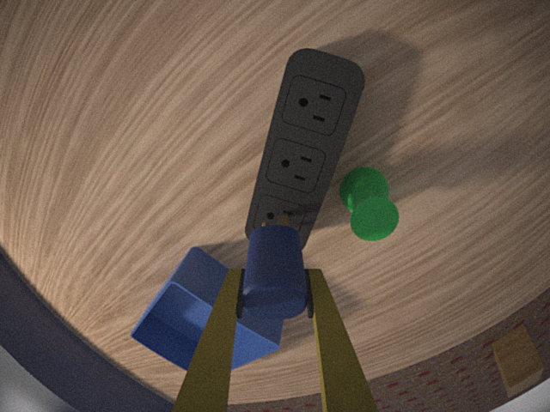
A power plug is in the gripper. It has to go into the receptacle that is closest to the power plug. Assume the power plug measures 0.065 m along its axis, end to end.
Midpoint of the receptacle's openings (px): (278, 218)
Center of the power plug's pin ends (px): (274, 224)
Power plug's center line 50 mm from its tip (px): (274, 281)
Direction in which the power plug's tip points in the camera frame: [0.00, -0.50, 0.87]
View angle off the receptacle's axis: 31°
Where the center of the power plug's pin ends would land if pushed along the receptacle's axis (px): (276, 218)
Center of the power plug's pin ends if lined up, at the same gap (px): (277, 224)
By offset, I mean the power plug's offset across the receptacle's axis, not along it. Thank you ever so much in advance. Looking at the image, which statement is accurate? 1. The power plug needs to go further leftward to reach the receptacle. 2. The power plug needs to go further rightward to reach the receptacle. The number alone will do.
2
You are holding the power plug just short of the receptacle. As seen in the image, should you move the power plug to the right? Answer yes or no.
Yes
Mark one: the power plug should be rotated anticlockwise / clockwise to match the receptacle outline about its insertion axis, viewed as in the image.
clockwise
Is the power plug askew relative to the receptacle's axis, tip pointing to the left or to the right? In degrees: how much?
Left, 9°
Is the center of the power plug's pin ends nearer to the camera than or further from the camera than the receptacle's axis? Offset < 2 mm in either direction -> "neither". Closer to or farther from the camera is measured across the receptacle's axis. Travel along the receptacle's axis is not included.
neither
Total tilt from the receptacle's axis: 9°
